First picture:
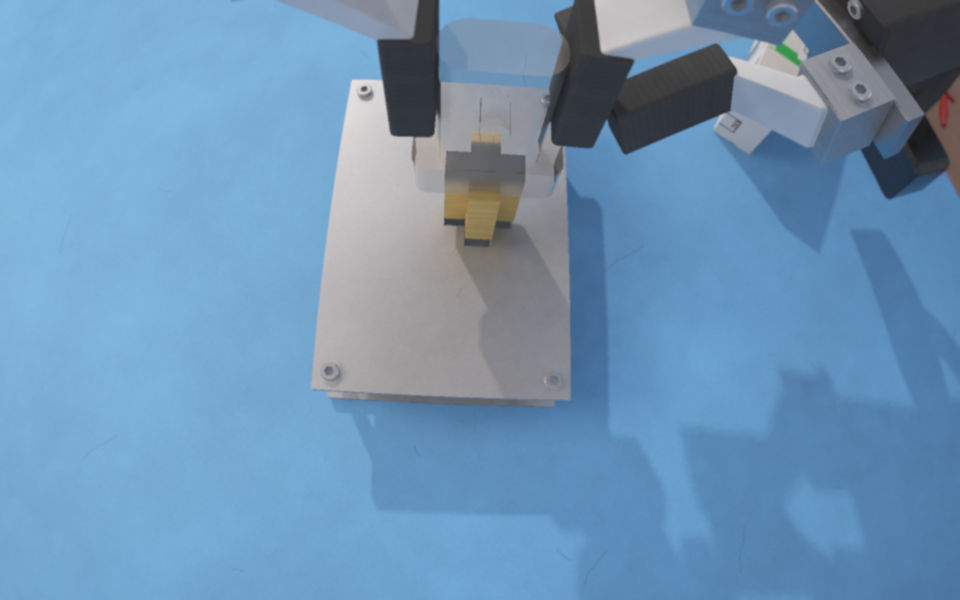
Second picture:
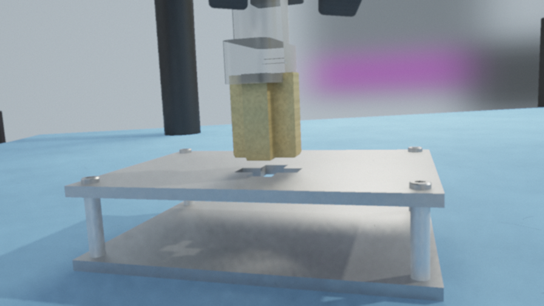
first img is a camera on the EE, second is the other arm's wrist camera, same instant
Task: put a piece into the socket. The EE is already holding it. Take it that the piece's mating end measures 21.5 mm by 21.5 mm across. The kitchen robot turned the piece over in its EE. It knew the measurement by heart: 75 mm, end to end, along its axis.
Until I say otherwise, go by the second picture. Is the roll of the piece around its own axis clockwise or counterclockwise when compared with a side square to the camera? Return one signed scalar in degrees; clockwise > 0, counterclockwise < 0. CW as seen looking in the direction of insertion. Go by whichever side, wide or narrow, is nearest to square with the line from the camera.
+17

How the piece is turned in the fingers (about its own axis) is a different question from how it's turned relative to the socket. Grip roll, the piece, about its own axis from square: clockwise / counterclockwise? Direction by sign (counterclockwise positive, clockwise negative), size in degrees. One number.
0

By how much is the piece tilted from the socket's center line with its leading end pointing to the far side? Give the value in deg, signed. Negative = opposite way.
0

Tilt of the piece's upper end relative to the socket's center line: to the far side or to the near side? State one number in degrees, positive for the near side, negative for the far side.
0
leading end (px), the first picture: (479, 208)
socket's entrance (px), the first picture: (478, 215)
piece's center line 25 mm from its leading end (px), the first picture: (485, 169)
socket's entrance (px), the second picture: (268, 170)
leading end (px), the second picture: (267, 156)
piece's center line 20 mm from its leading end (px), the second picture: (265, 96)
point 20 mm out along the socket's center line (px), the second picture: (265, 110)
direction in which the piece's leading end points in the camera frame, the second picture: [0.05, 0.99, 0.14]
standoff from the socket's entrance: 4.9 mm
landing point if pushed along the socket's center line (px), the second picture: (268, 170)
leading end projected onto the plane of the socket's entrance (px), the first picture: (478, 215)
